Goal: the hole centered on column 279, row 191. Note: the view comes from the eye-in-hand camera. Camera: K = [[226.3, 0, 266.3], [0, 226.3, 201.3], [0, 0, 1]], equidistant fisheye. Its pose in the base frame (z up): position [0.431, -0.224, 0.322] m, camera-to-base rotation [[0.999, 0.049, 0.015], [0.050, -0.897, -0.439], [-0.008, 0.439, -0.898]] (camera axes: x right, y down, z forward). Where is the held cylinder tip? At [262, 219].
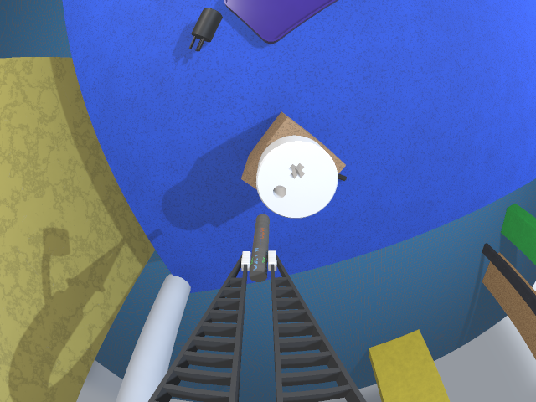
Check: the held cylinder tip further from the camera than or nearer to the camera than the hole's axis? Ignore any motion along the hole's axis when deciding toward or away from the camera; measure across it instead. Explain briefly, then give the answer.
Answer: Tip at [262, 219], hole at [279, 191]
Gap along the axis ≈ 16.3 mm
Pushed straight in, it lands at [263, 210]
Its miss has a component of 18.6 px further from the camera
Scale that way ≈ 0.97 px/mm
Offset = 18.6 / 0.97 = 19.2 mm
Answer: Further
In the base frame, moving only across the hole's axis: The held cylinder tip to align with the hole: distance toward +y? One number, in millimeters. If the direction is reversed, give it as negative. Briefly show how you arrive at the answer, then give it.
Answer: Move to the right ≈ 15.7 mm, along [1.00, 0.08, 0.00]
Move further from the camera ≈ -19.1 mm, along [0.08, -1.00, 0.00]
y: 15.7 × 0.08 + -19.1 × -1.0 = 20.4 mm
Answer: 20.4
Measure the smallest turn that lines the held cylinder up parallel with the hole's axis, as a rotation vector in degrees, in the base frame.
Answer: [-5, 1, 0]
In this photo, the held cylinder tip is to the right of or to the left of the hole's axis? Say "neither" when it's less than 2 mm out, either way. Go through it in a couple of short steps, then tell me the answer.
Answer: Tip at [262, 219], hole at [279, 191]
Gap along the axis ≈ 16.3 mm
Pushed straight in, it lands at [263, 210]
Its miss has a component of 17.0 px to the left
Scale that way ≈ 1.08 px/mm
Offset = 17.0 / 1.08 = 15.7 mm
Answer: Left
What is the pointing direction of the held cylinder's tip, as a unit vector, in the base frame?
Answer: [0.02, 0.08, -1.00]
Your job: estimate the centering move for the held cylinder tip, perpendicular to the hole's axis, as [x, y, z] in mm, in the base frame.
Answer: [14.1, 20.3, 0.0]
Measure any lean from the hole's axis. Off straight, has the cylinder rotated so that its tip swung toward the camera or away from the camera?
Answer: Toward the camera
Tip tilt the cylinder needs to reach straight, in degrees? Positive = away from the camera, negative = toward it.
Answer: +5°
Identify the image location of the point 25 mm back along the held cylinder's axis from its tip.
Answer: [261, 237]
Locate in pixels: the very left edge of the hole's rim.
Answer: [272, 191]
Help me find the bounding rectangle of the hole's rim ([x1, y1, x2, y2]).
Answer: [272, 185, 286, 197]
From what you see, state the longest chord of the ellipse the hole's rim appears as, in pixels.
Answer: 14
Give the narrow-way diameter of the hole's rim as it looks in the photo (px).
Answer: 12
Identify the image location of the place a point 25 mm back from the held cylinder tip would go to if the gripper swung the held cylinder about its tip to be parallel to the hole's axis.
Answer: [262, 235]
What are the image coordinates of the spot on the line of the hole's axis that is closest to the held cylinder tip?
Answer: [280, 199]
